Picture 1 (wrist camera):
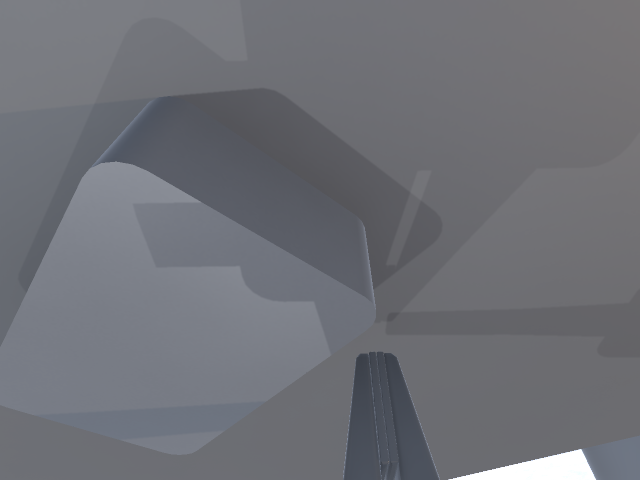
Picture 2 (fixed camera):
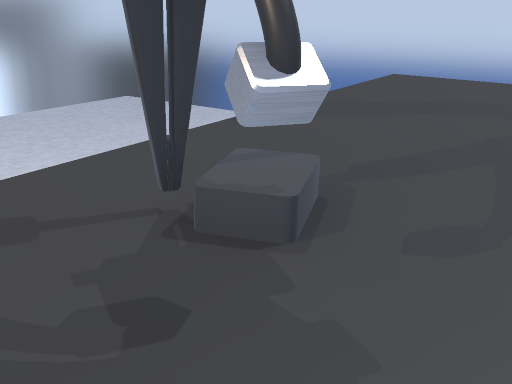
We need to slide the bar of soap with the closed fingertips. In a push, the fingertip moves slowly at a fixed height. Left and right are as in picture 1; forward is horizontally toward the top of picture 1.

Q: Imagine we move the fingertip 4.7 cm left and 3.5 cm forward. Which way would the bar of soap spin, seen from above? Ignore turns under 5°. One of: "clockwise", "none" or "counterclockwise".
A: counterclockwise
